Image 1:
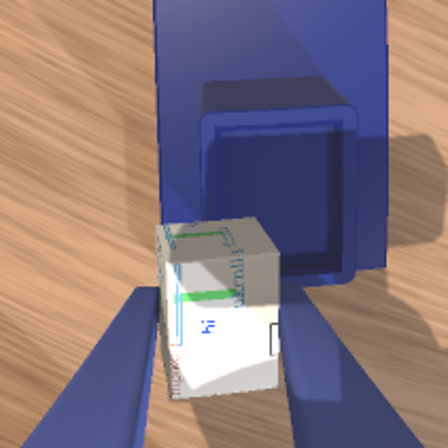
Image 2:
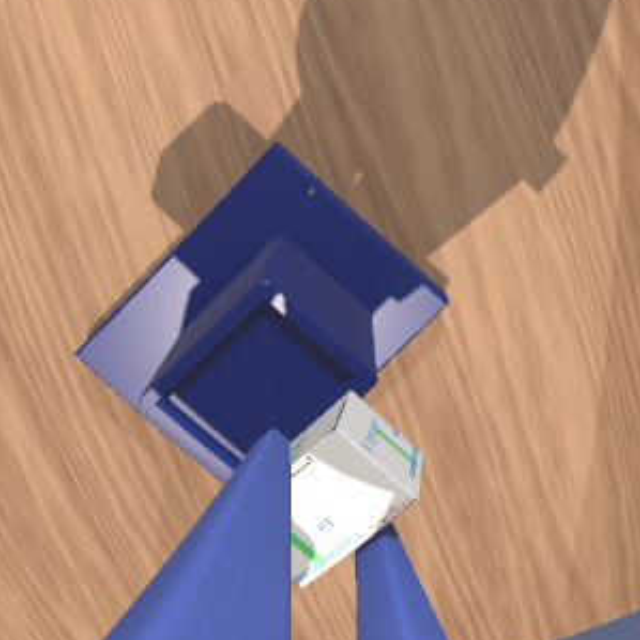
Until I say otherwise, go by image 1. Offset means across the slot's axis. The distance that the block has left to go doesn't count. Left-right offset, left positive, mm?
18.2 mm

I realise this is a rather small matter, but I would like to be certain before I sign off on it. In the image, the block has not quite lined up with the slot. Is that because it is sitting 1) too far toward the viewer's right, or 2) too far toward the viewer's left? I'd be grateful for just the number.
2

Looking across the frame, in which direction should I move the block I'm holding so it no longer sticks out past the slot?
To the right.

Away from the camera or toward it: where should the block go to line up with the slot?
Toward it

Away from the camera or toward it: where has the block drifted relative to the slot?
Away from it

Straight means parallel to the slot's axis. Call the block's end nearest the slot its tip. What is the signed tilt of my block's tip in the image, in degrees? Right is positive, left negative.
-9°

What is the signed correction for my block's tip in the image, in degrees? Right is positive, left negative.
9°

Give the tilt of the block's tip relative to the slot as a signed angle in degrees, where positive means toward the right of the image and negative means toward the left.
-9°
